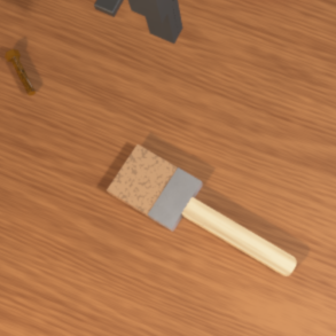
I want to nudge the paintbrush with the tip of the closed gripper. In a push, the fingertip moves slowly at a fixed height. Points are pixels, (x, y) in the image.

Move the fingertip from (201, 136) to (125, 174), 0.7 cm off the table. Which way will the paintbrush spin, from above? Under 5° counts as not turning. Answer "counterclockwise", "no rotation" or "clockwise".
counterclockwise

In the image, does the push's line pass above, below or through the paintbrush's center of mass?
Above it

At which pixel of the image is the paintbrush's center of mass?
(187, 206)

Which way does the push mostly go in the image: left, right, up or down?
left
